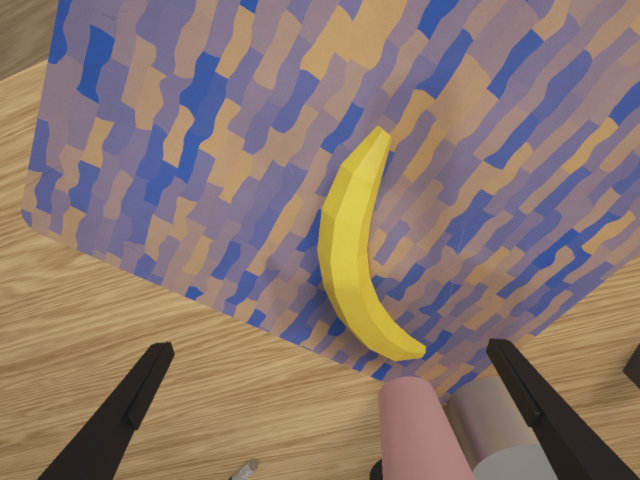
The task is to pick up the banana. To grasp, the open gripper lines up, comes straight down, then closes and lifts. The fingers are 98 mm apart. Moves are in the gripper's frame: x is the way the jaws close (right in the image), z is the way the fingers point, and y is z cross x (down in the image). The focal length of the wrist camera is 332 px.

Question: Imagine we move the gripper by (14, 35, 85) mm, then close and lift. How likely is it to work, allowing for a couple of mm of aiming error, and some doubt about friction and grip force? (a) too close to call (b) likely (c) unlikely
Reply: a
